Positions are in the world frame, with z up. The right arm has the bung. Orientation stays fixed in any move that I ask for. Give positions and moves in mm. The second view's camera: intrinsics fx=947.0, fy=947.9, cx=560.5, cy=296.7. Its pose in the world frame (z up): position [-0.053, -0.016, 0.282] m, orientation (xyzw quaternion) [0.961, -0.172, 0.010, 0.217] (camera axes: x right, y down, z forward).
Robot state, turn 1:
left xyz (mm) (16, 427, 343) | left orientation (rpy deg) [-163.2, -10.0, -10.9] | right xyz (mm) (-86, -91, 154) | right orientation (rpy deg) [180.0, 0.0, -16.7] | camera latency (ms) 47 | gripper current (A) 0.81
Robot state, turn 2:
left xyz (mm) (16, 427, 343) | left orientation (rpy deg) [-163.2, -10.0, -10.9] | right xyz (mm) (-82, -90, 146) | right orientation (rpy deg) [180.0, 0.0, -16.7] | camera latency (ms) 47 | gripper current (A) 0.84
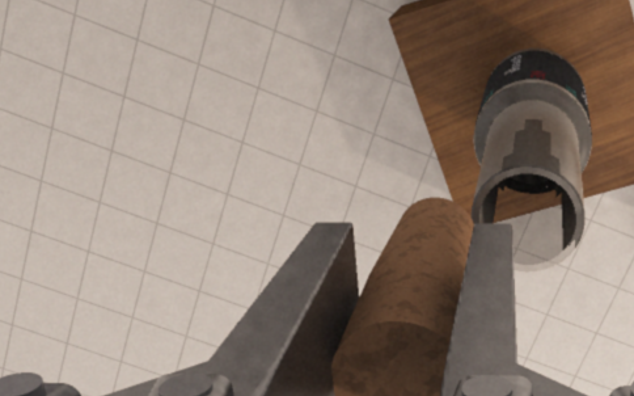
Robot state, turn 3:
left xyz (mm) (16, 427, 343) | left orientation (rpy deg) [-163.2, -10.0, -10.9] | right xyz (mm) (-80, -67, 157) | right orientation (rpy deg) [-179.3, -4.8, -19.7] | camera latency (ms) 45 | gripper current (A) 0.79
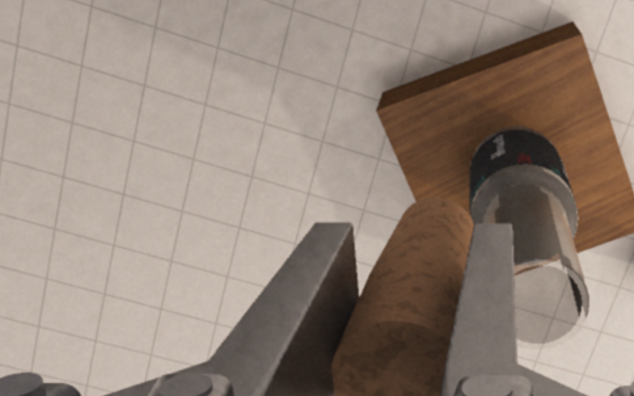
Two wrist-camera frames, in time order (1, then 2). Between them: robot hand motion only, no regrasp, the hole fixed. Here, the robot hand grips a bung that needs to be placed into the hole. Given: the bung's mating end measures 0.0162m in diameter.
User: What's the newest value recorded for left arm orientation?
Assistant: [-163.2, -10.0, -10.9]
